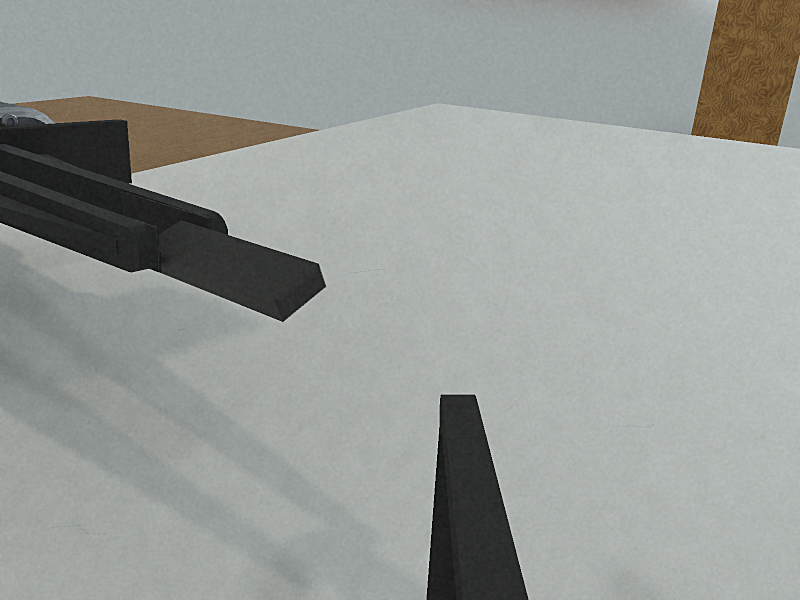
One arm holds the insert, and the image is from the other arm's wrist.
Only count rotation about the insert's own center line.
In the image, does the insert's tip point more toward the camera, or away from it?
Toward
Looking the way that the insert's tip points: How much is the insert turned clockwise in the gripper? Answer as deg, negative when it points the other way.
22.1
